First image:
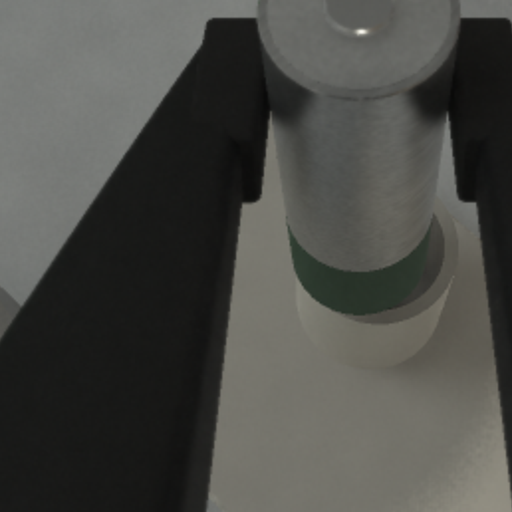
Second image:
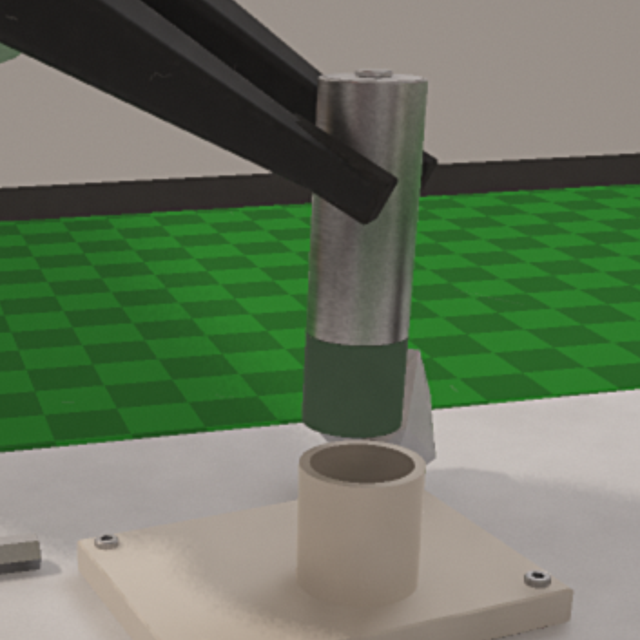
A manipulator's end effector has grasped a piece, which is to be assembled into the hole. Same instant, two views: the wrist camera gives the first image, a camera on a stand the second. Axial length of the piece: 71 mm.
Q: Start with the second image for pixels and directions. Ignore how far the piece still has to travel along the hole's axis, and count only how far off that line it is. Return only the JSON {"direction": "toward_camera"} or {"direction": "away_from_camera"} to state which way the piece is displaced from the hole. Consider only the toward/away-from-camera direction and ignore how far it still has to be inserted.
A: {"direction": "away_from_camera"}
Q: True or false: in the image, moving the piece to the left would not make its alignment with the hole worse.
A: False
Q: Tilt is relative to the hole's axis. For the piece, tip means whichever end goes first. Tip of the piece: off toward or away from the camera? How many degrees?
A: Toward, 2°
